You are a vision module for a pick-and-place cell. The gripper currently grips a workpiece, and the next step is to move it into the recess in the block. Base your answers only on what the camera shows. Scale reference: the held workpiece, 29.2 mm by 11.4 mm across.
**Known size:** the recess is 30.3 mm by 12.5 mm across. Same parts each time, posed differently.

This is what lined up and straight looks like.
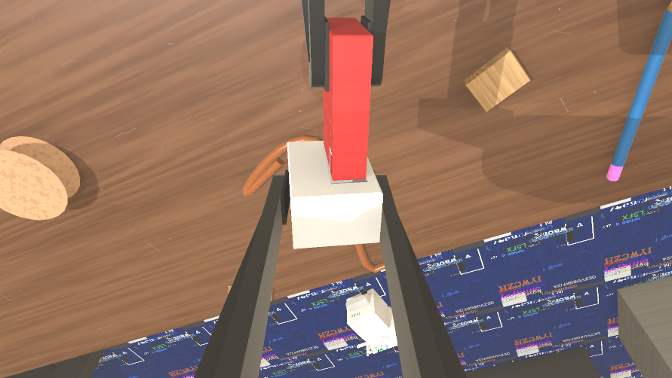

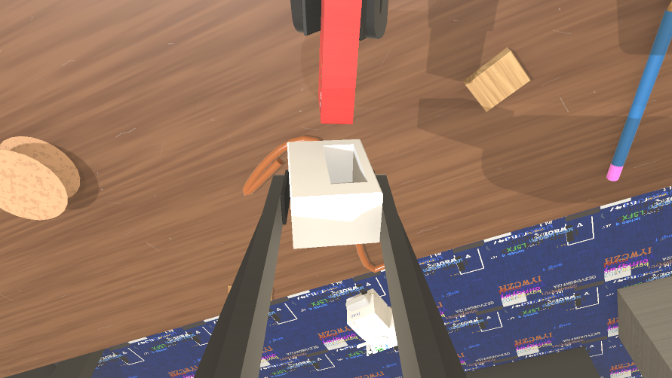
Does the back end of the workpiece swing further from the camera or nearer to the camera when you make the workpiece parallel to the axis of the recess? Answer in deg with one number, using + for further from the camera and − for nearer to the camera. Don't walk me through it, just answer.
-0.3

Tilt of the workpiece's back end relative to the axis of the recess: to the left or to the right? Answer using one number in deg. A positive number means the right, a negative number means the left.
2.5

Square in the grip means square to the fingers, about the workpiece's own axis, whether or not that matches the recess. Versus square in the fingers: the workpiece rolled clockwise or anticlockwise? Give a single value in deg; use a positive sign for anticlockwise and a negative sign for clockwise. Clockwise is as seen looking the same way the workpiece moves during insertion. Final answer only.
29.7

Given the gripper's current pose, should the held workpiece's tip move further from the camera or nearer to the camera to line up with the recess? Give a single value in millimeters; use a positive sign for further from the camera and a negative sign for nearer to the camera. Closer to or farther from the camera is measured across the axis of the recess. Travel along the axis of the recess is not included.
-18

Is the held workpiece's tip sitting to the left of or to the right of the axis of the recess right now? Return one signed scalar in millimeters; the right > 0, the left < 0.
-4

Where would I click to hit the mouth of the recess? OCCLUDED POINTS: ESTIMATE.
[343, 162]

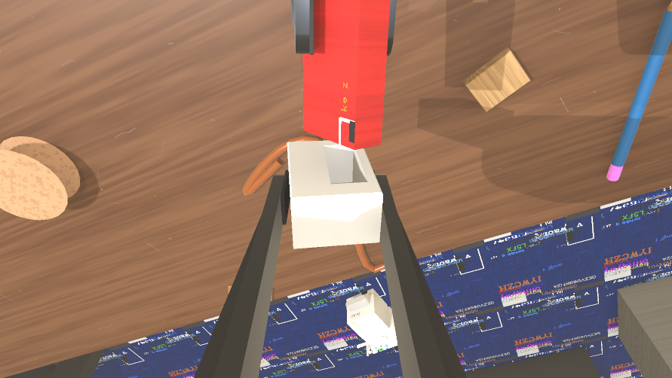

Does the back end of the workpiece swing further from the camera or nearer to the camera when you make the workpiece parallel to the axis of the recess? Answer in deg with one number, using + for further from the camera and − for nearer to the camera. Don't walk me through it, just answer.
-9.1

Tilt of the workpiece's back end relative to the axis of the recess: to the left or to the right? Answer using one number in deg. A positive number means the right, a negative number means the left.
0.7

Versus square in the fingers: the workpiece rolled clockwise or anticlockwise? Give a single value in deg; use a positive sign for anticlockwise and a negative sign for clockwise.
29.6

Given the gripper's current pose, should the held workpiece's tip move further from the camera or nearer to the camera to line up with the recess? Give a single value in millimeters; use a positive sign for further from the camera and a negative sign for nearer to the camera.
2

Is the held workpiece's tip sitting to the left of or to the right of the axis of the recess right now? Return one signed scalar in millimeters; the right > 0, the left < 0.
-1

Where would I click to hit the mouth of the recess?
[343, 162]

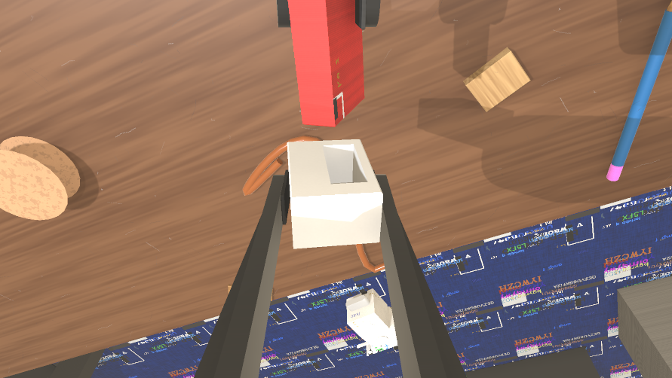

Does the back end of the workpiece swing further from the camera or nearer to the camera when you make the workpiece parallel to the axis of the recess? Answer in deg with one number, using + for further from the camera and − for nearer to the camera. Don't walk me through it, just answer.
-1.1

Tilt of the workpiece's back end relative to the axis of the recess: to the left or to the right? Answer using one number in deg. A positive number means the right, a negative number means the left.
-4.5

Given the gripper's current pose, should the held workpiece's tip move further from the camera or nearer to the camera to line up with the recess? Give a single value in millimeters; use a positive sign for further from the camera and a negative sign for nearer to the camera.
-3

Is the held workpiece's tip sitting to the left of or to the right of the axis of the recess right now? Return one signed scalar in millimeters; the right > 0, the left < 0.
-3

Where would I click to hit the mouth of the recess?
[343, 162]

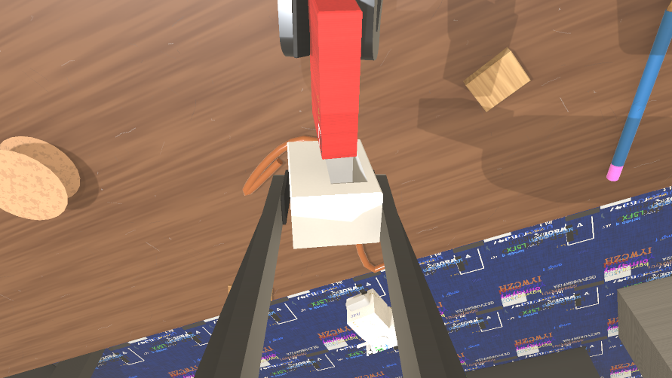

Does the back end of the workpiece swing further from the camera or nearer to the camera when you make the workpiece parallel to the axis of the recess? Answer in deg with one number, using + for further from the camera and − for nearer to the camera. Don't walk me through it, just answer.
9.9

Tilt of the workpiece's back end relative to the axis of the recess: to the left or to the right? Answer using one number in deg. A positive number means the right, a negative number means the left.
-0.3

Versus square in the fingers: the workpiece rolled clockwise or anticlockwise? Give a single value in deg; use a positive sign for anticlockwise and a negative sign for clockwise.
22.4

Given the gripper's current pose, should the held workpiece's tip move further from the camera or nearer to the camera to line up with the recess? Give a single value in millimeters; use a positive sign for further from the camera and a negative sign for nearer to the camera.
0

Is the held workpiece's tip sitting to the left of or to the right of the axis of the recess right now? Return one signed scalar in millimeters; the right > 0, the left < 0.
-4

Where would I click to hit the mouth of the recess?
[343, 162]
